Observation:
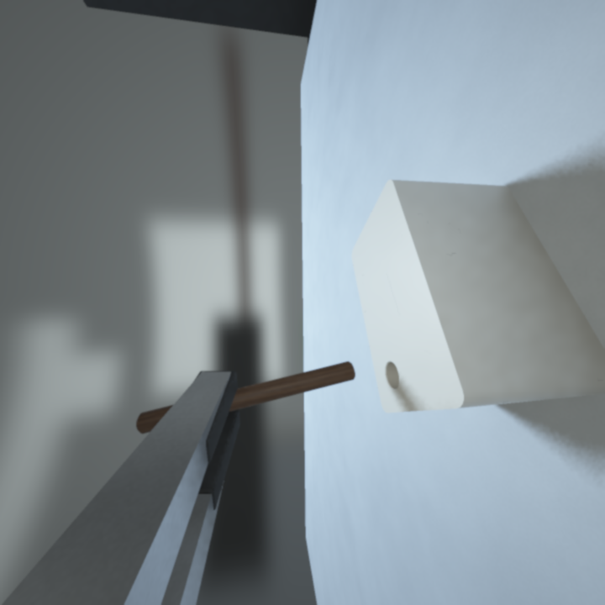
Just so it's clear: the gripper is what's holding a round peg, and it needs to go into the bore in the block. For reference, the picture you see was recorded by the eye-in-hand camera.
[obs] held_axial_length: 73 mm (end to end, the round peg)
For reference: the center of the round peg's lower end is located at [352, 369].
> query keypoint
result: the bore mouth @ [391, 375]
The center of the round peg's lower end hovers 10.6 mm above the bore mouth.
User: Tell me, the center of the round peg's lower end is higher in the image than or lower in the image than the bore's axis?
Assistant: higher
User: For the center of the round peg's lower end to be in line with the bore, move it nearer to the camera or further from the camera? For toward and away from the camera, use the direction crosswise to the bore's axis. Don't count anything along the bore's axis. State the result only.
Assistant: nearer
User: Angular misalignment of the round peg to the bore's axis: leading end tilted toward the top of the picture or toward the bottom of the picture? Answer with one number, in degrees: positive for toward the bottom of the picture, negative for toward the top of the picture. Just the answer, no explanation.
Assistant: -10
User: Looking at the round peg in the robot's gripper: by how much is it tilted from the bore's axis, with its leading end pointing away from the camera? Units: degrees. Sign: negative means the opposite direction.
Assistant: -6
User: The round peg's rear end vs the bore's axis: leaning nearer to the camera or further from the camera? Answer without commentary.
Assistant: further
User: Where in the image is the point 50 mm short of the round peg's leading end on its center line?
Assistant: [210, 405]
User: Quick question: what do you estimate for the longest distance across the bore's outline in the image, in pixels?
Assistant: 27 px
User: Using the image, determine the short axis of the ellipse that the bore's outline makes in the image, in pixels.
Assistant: 12 px
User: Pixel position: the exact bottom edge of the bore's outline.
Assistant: [394, 389]
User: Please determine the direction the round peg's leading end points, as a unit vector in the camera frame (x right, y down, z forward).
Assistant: [0.97, -0.22, 0.09]
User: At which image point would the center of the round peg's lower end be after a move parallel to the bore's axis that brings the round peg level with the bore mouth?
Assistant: [380, 367]
